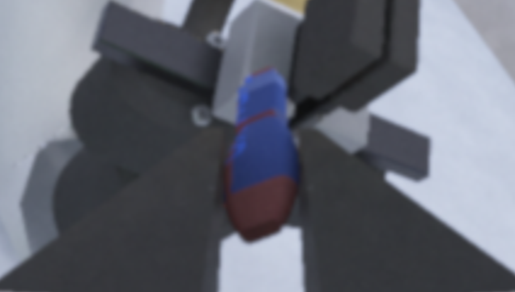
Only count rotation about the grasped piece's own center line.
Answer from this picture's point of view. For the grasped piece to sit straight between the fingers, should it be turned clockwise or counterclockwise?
Clockwise

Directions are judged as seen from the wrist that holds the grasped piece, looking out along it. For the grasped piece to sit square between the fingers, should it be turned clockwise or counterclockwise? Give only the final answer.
Clockwise

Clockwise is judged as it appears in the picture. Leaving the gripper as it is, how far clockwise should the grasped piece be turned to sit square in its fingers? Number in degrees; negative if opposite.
+24.2

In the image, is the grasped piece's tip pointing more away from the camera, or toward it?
Away
